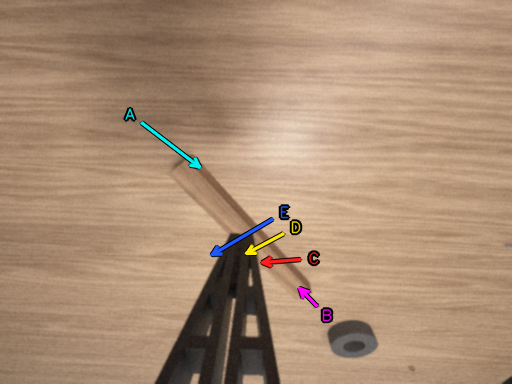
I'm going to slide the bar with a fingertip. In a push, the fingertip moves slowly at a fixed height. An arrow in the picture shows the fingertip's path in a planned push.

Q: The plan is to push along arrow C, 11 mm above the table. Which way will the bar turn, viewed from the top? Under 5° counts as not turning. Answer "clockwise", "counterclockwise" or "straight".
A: clockwise
